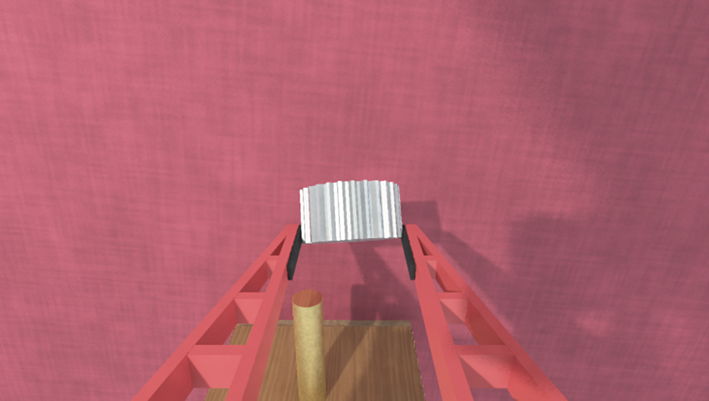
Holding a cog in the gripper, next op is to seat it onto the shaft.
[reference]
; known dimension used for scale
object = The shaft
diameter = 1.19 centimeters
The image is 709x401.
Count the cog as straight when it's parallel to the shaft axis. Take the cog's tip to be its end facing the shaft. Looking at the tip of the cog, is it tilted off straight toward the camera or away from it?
Toward

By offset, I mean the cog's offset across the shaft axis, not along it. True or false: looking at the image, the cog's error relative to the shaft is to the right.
True

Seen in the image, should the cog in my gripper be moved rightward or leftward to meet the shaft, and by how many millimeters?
Leftward, 18 mm

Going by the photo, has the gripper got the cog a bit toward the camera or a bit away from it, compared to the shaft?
A bit toward the camera, 3 mm.

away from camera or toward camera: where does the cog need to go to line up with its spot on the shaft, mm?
away from camera, 3 mm

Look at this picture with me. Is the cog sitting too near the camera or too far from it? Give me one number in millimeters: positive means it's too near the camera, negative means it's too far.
+3 mm
